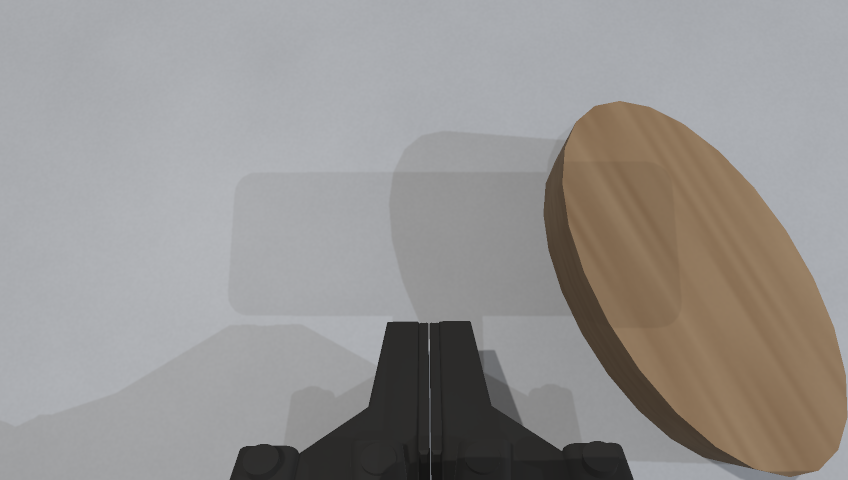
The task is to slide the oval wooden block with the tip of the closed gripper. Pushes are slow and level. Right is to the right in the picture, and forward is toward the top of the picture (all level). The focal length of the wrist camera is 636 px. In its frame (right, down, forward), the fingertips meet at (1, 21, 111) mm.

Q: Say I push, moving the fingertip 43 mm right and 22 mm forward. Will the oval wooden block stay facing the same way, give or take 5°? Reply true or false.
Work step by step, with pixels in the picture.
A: The push goes from (429, 360) to (662, 237).
In the picture, it goes mostly right.
The center of mass is at (677, 285). Projected to the push's height, it's at (682, 282).
The push's line passes above the center of mass.
Pushing right, above the center of mass, turns it clockwise.
Answer: false
